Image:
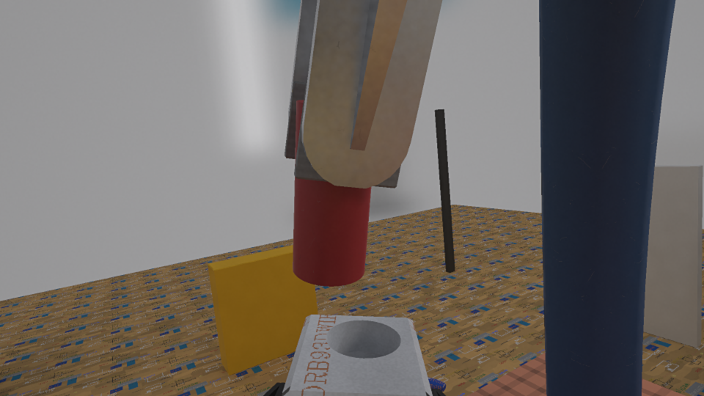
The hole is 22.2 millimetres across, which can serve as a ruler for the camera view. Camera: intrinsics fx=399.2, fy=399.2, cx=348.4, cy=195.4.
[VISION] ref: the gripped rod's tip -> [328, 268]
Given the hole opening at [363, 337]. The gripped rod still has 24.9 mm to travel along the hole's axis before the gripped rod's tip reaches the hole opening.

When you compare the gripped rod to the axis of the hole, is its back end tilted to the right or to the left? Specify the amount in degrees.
right, 2.5 deg
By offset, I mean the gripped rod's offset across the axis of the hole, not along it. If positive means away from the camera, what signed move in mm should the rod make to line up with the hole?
+11 mm
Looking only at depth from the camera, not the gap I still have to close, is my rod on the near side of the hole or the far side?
It's on the near side.
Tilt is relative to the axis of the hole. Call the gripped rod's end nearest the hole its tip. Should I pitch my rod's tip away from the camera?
No.
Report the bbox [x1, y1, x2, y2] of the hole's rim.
[325, 320, 400, 358]
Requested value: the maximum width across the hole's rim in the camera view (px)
75 px
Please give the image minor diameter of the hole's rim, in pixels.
38 px
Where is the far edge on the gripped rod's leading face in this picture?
[330, 253]
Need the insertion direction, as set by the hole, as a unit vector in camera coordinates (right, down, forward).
[-0.02, 0.99, 0.16]
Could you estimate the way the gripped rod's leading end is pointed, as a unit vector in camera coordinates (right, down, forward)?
[-0.06, 0.96, 0.28]
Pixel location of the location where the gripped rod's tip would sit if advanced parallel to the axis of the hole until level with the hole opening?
[327, 356]
